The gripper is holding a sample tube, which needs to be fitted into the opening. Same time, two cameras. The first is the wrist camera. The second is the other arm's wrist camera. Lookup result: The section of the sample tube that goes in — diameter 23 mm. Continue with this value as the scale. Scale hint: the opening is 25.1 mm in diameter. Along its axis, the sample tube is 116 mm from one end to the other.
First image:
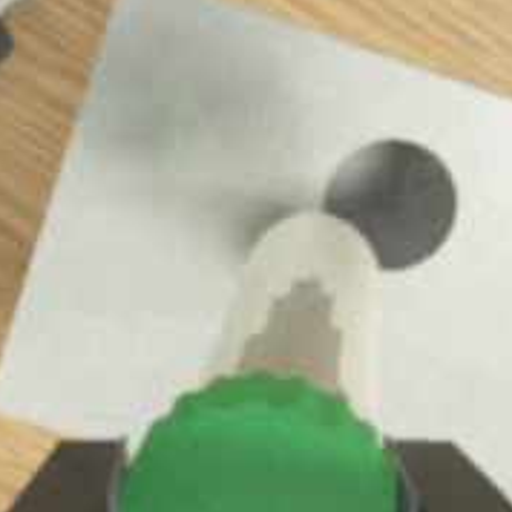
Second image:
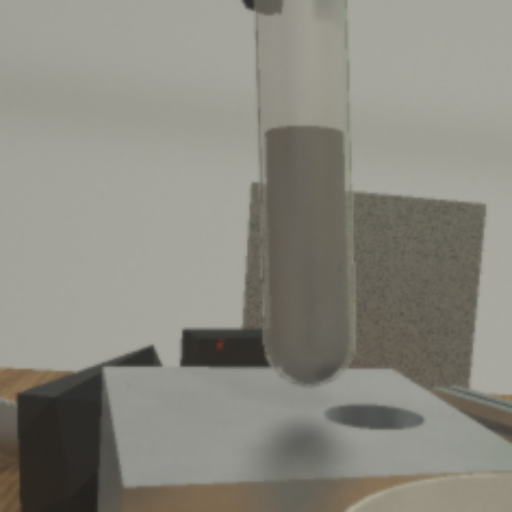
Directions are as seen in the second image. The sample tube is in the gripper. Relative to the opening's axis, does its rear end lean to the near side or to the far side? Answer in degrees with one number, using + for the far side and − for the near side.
8

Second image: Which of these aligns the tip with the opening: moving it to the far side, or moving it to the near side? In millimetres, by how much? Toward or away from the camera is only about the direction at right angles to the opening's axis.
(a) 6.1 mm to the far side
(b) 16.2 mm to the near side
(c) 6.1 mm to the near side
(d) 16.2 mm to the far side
c

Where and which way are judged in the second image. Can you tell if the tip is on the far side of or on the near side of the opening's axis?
far side

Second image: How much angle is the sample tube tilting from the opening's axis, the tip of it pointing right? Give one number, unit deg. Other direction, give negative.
6

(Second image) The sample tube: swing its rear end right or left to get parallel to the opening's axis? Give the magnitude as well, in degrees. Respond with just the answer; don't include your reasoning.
6 deg right
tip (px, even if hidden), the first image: [315, 263]
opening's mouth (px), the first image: [390, 206]
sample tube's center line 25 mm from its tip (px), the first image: [307, 299]
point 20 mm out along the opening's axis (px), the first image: [410, 228]
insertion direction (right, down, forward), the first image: [-0.04, -0.23, 0.97]
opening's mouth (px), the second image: [374, 416]
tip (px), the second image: [311, 386]
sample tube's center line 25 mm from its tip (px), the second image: [308, 287]
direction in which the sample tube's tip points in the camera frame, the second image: [0.03, 1.00, 0.01]
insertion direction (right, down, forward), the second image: [-0.09, 0.99, 0.12]
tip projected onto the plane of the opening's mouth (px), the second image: [310, 406]
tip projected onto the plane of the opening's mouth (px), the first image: [311, 257]

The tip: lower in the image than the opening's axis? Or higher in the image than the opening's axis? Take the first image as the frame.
lower

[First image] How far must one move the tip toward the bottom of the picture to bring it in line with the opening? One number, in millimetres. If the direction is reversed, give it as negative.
-9.6

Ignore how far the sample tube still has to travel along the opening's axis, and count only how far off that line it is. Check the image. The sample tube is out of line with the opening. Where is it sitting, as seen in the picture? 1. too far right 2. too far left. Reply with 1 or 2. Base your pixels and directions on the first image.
2

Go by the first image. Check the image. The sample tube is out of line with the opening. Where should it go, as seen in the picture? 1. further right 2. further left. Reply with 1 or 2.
1
